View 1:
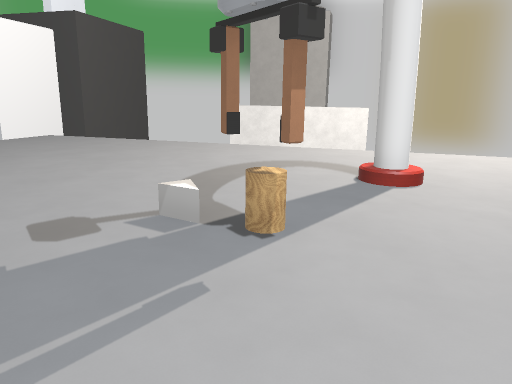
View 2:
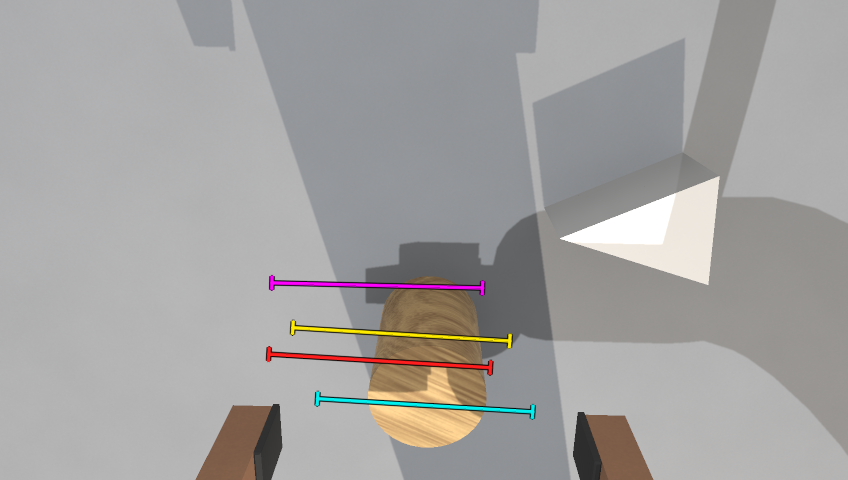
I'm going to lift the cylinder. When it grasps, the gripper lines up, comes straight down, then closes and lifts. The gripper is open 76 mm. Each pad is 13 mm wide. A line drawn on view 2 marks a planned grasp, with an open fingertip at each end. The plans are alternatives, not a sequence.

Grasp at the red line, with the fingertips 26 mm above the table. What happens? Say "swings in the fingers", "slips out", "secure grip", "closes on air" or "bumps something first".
secure grip

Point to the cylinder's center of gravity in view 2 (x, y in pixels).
(428, 355)

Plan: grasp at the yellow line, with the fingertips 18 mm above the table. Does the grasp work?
Yes.
